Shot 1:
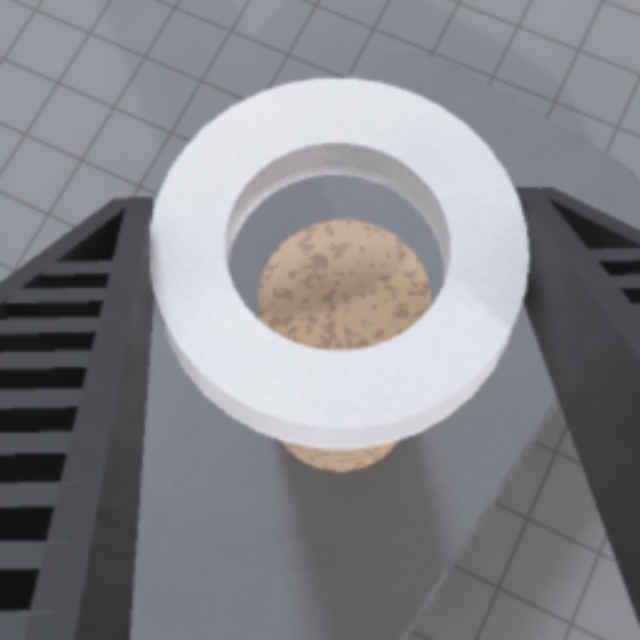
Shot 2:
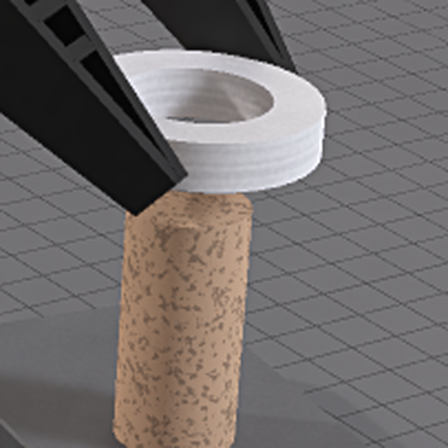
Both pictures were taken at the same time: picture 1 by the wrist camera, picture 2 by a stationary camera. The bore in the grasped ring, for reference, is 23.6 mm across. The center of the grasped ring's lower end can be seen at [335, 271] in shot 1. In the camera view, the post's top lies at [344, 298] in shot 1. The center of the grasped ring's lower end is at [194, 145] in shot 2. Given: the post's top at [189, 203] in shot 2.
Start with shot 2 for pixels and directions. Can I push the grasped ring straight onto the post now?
Yes. It's lined up and straight, so push it straight on.
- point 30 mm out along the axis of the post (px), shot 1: [350, 188]
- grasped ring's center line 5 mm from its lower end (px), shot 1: [336, 254]
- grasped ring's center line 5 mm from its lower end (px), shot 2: [196, 114]
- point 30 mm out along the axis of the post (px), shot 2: [202, 17]
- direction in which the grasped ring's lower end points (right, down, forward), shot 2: [-0.09, 0.83, 0.54]
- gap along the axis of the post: 9.2 mm
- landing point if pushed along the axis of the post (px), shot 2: [190, 200]
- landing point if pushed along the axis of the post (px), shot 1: [334, 301]
